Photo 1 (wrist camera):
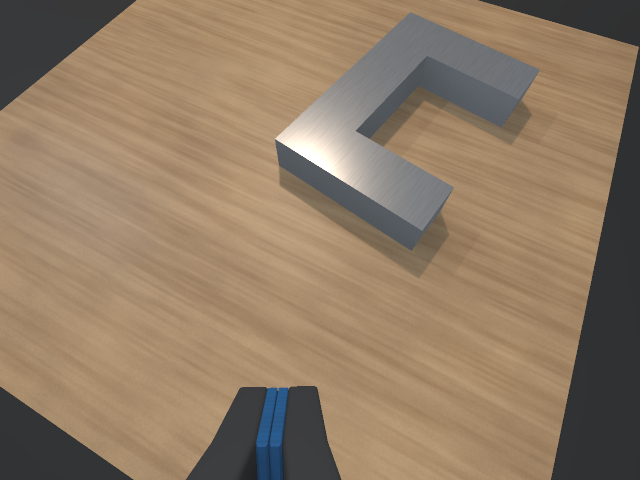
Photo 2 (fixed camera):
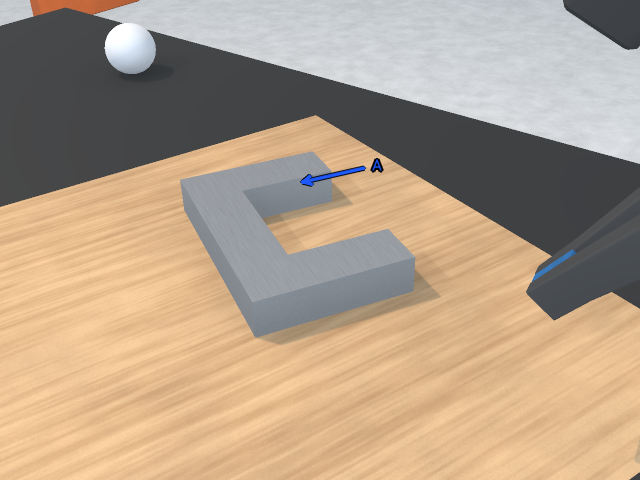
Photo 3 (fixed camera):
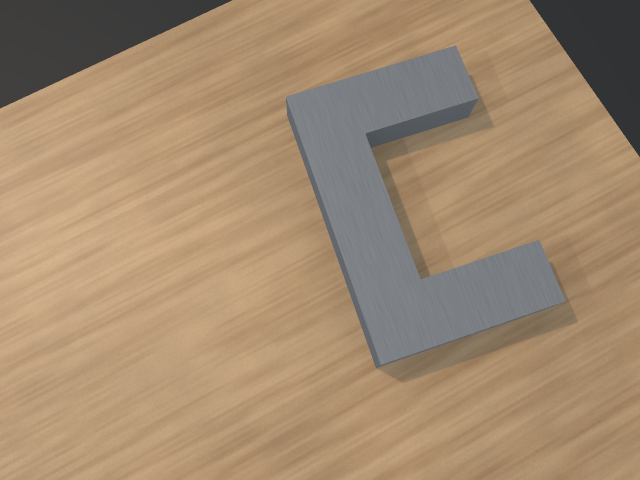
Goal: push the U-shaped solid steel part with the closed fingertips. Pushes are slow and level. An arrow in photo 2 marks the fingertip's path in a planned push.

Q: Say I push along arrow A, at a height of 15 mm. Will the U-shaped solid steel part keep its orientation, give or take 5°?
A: No

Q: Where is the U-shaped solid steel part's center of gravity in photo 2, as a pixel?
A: (273, 234)
